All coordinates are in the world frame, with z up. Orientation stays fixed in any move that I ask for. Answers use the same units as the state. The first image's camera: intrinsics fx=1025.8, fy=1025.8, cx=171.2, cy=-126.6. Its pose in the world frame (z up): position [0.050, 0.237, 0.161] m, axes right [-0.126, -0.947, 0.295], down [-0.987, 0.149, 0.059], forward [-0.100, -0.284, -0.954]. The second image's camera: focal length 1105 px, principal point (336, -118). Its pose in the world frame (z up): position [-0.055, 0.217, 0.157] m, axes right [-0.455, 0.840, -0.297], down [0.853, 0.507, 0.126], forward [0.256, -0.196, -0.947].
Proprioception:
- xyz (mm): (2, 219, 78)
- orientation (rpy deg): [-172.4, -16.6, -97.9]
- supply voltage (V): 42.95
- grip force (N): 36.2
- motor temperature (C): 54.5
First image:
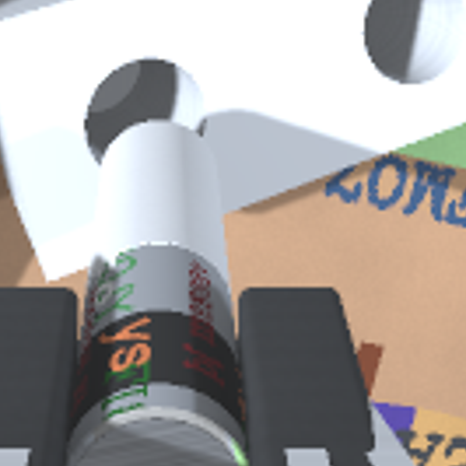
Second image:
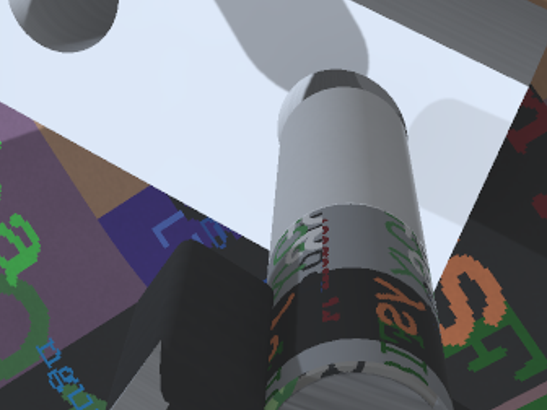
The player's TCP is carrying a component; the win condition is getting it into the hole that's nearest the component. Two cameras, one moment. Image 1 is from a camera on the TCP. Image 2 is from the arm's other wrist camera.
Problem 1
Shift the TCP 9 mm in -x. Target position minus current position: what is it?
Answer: (-9, 0, 0)
